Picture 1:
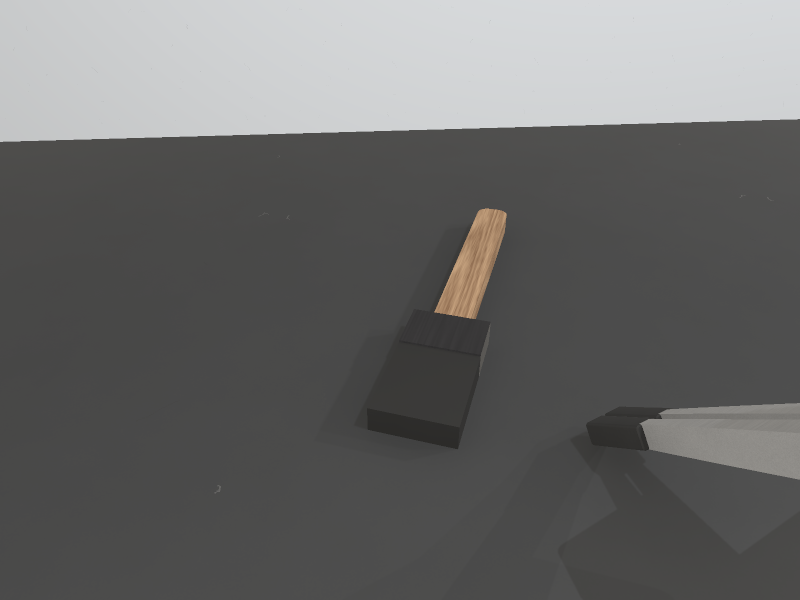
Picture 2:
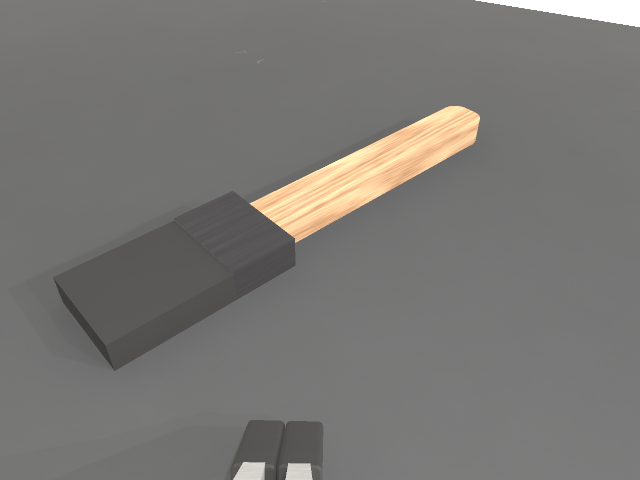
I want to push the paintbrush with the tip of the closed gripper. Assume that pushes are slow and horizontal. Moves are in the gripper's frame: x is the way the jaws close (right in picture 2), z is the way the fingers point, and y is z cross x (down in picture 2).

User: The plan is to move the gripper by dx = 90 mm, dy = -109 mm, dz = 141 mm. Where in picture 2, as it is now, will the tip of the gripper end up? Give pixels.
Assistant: [492, 111]

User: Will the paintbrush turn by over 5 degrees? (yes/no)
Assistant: no

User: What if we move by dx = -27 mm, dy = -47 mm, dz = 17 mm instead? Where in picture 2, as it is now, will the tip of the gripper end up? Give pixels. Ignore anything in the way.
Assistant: [196, 252]

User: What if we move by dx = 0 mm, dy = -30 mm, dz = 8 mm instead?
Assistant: [289, 316]
